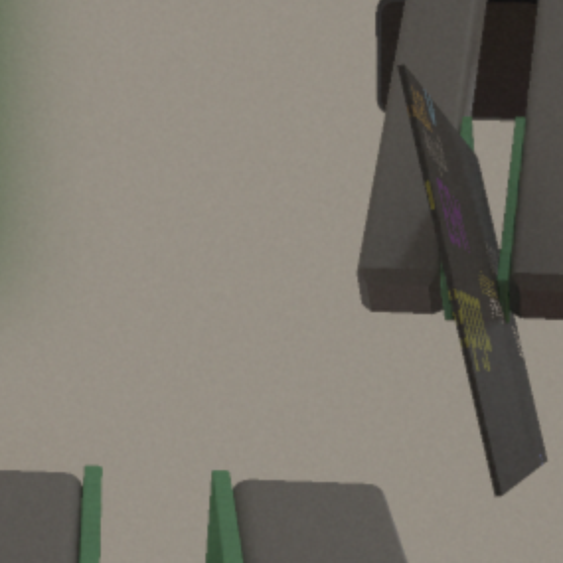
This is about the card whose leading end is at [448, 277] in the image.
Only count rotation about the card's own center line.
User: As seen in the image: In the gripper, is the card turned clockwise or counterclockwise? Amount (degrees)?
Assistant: Counterclockwise, 15 degrees
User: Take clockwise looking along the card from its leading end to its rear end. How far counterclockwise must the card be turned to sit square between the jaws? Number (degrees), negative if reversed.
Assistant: -15
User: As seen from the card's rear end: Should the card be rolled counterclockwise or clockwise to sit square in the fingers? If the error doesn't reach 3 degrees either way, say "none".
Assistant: Counterclockwise
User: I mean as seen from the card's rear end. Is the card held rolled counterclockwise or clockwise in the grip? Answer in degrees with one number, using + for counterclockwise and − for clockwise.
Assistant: -15
